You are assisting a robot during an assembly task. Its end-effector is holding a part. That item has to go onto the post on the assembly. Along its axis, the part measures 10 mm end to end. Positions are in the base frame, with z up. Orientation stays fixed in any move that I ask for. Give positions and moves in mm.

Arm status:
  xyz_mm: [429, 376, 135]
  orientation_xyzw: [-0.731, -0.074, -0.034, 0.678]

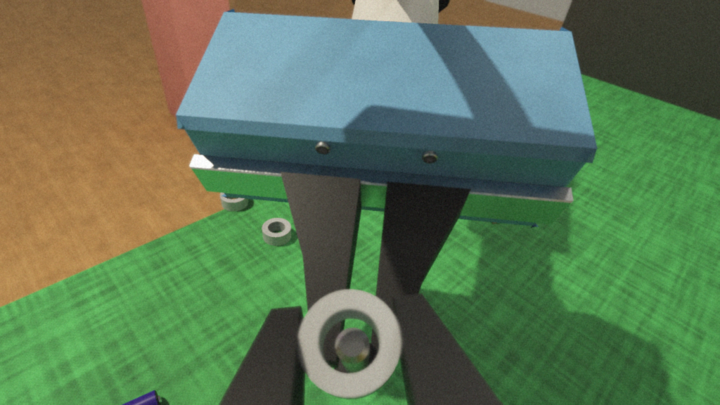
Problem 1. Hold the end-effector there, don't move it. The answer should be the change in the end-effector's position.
[0, 0, 0]
